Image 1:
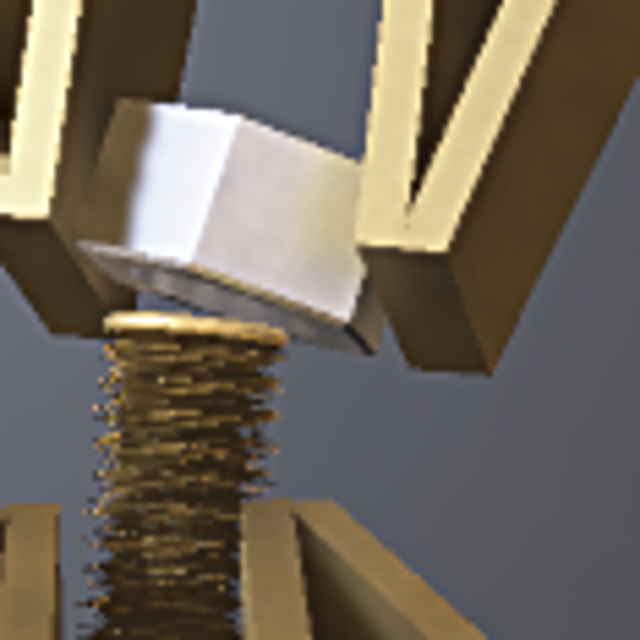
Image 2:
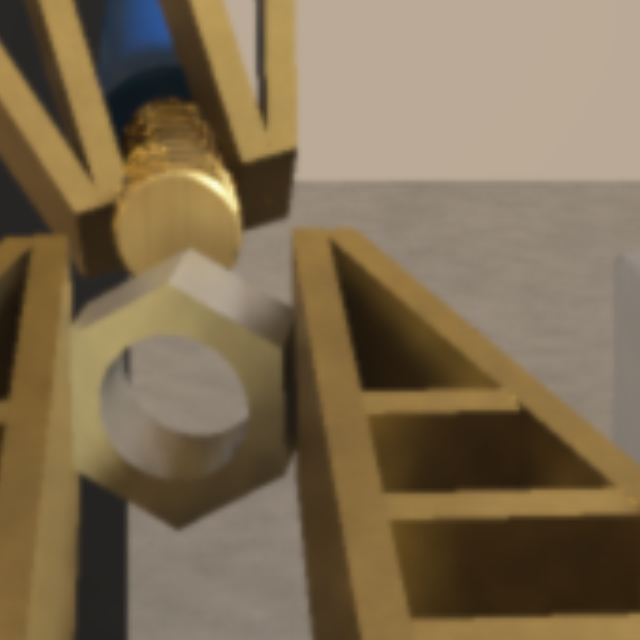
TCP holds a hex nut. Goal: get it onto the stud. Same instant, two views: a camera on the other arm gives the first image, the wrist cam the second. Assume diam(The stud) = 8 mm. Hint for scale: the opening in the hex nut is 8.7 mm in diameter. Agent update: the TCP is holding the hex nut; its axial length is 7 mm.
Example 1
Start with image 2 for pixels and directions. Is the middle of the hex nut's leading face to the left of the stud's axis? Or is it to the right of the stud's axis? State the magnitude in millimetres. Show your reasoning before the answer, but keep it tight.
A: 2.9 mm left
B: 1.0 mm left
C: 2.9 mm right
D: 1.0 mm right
Leading end at (194, 365), stud at (177, 234)
Gap along the axis ≈ 1.7 mm
Pushed straight on, it lands at (194, 357)
Its miss has a component of 16.3 px right
Scale that way ≈ 16.5 px/mm
Offset = 16.3 / 16.5 = 1.0 mm
=> D

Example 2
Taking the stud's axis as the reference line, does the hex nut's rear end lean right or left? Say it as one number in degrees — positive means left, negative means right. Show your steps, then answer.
Leading end at (194, 365)
10 mm back along its center line: (161, 429)
If it were straight, that would be at (198, 414)
The difference has a component of 36.3 px left
At about 17.92 px/mm, that's 36.3 / 17.92 = 2.0 mm
Its rear end leans asin(2.0 / 10) = 12° that way, so its leading end points right
=> 12

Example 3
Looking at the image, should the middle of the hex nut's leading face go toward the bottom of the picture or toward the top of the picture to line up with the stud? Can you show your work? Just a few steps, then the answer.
Leading end at (194, 365), stud at (177, 234)
Gap along the axis ≈ 1.7 mm
Pushed straight on, it lands at (194, 357)
Its miss has a component of 123.2 px toward the bottom of the picture
Scale that way ≈ 16.35 px/mm
Offset = 123.2 / 16.35 = 7.5 mm
=> Up

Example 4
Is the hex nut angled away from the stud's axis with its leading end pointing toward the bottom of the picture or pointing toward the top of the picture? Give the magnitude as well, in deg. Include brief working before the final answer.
Leading end at (194, 365)
10 mm back along its center line: (161, 429)
If it were straight, that would be at (198, 414)
The difference has a component of 16.0 px toward the bottom of the picture
At about 17.72 px/mm, that's 16.0 / 17.72 = 0.9 mm
Its rear end leans asin(0.9 / 10) = 5° that way, so its leading end points toward the top of the picture
=> 5° up
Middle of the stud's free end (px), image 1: (197, 324)
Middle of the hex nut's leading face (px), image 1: (222, 302)
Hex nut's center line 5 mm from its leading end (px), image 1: (258, 195)
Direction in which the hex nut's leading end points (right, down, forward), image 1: [-0.32, 0.92, -0.20]
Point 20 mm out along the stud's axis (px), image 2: (183, 318)
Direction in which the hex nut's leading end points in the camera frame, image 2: [0.22, -0.13, 0.97]
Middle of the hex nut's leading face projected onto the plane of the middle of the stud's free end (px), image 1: (219, 341)

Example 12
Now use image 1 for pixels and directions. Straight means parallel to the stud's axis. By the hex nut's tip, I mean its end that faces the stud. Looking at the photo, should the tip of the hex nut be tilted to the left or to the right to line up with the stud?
To the right.
